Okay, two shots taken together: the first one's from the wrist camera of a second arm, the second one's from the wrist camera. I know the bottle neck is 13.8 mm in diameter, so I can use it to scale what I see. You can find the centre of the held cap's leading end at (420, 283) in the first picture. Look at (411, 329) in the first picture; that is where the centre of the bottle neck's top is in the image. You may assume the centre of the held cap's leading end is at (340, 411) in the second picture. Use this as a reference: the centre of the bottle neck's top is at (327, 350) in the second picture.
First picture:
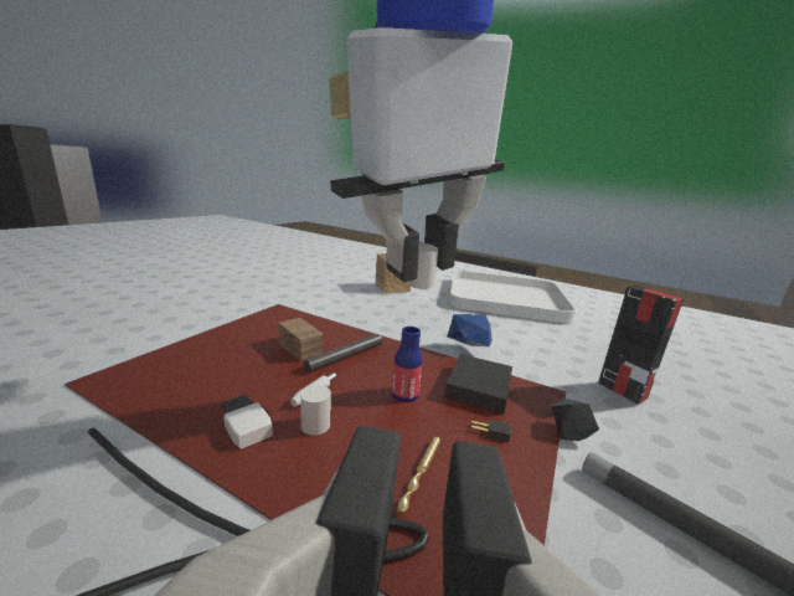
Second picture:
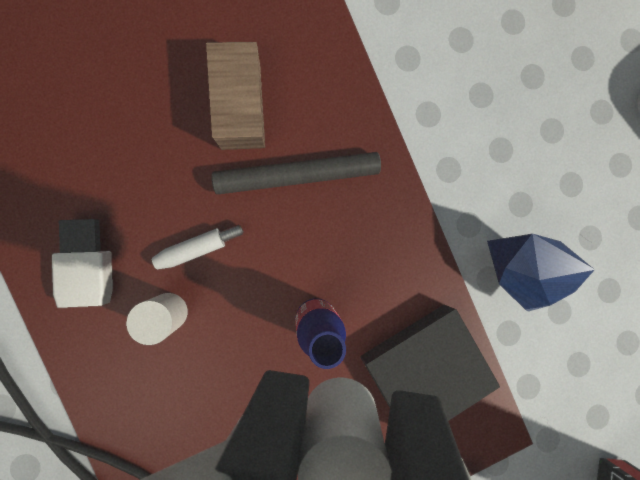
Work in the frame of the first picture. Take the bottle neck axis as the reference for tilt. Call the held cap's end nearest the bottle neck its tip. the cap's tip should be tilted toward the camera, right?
yes

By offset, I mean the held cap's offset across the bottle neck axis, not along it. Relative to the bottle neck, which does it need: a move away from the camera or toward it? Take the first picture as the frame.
away

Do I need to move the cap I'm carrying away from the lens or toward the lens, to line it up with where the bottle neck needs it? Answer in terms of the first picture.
I need to move it away from the lens.

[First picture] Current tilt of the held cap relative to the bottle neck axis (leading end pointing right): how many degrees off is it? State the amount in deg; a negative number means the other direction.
1.0

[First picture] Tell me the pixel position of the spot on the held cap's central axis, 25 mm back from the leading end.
(423, 248)

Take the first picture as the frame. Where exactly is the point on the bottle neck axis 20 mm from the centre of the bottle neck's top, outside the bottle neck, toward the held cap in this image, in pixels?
(413, 303)

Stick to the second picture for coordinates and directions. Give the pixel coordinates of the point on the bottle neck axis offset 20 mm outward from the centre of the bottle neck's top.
(334, 369)

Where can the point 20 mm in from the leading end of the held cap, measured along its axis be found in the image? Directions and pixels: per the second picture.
(343, 462)

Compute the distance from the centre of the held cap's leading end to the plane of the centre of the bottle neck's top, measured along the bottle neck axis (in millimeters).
36.7 mm

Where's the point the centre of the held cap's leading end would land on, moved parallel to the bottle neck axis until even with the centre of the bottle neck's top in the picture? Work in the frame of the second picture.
(326, 364)

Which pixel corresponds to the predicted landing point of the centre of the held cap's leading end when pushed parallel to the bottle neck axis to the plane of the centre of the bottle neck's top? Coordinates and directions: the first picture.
(415, 332)

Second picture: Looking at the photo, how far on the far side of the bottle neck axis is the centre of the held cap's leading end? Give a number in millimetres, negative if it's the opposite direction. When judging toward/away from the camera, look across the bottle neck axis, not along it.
4.9

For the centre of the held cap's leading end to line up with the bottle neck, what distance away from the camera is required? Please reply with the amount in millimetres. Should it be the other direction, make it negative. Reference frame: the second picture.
-4.9
